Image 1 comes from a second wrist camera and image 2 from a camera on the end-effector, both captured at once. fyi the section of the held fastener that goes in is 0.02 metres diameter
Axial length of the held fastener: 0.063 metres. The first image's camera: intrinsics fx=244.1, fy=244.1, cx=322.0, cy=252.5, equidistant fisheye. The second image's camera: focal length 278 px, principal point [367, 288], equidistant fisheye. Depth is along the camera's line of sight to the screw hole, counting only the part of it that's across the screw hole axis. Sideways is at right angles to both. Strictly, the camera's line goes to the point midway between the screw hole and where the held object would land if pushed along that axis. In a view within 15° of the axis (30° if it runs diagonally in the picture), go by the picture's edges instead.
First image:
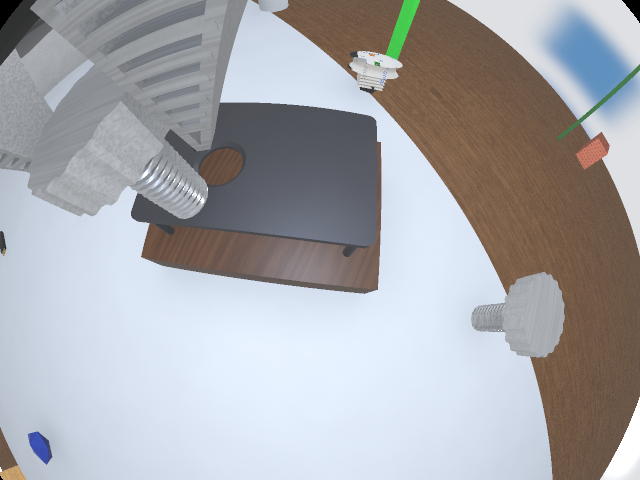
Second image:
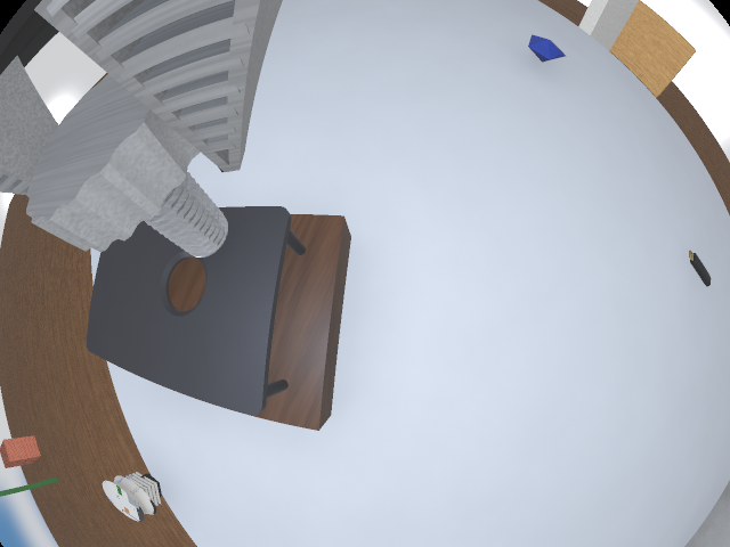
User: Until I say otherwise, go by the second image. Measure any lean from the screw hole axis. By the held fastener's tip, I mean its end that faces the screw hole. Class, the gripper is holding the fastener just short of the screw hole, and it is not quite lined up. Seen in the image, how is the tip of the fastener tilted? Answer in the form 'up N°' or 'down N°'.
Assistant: down 5°
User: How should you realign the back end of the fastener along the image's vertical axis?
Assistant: Tilt it down
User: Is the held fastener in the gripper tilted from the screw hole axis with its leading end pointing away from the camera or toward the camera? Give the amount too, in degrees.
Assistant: Away, 5°
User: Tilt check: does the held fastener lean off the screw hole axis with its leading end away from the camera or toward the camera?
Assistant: Away
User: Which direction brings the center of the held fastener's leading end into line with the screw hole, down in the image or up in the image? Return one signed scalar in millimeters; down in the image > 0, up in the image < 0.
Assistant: 20.5
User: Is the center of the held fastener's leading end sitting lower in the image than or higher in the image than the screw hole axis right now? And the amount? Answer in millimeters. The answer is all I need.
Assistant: Higher, 20.5 mm
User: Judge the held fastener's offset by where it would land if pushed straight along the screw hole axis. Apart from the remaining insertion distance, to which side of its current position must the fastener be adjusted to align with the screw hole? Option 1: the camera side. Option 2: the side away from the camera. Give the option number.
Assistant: 2
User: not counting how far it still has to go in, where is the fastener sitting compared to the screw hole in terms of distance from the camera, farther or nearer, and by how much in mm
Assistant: nearer, 2.9 mm
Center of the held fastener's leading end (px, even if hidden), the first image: [189, 197]
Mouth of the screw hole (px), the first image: [218, 162]
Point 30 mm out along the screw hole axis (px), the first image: [197, 117]
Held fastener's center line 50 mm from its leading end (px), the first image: [108, 130]
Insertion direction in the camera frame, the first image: [-0.09, 0.24, 0.97]
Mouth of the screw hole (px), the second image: [182, 282]
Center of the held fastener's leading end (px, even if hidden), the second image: [206, 234]
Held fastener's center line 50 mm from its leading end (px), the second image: [122, 152]
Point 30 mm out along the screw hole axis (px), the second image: [122, 262]
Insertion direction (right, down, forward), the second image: [0.07, 0.19, 0.98]
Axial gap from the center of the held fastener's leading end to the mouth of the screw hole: 1.4 mm
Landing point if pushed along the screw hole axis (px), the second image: [208, 235]
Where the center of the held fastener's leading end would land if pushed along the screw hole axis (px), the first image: [190, 199]
